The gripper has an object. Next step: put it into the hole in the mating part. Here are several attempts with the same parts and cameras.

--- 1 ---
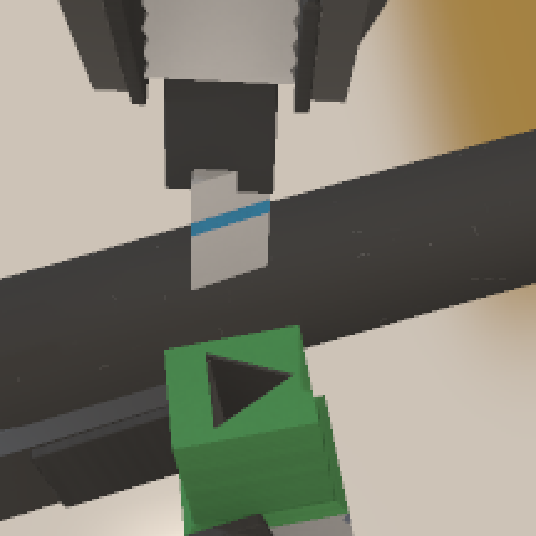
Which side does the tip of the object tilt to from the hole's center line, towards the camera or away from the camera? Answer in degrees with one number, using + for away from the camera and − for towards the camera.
0
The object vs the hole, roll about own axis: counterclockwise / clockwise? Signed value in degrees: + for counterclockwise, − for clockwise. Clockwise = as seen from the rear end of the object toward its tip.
-9
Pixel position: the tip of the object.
(218, 263)
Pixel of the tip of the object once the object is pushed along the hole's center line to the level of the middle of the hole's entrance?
(233, 325)

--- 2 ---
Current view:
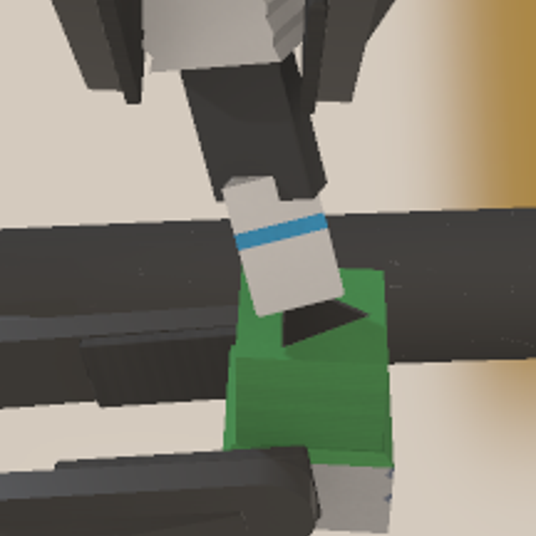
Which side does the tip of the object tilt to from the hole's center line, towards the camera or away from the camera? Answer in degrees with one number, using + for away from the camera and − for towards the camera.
-15
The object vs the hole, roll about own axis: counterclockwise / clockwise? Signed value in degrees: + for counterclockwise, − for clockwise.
-21
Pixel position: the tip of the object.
(298, 295)
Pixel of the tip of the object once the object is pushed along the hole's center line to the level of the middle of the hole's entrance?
(297, 317)

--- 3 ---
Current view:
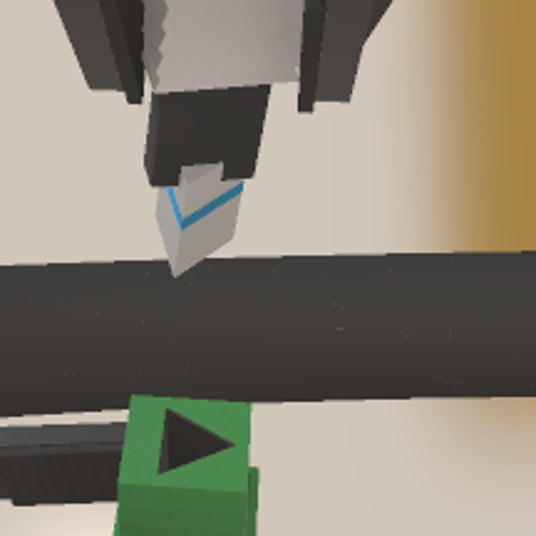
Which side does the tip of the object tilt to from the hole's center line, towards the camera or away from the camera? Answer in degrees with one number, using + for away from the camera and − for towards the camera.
6
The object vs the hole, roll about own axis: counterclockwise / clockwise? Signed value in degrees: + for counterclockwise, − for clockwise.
19
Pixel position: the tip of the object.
(187, 245)
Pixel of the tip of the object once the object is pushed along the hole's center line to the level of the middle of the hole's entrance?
(187, 441)

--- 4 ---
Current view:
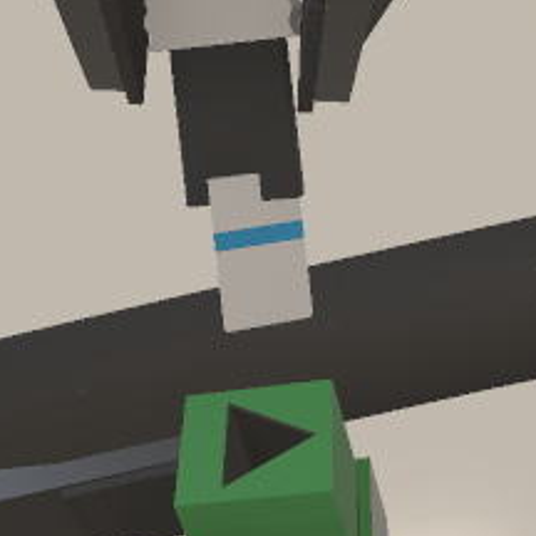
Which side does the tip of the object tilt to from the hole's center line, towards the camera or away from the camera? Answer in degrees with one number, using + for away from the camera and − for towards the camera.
-31
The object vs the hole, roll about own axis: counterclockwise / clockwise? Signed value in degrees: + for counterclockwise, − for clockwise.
-1
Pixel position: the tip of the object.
(259, 320)
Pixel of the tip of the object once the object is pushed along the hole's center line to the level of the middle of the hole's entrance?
(283, 394)

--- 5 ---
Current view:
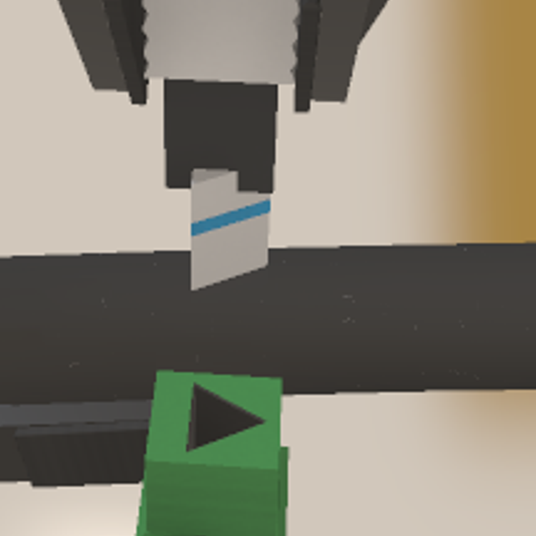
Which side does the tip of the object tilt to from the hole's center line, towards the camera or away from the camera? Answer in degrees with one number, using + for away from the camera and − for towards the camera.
0
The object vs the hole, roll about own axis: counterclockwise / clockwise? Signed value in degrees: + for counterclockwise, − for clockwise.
0
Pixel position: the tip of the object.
(218, 263)
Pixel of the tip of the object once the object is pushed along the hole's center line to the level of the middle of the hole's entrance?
(215, 418)
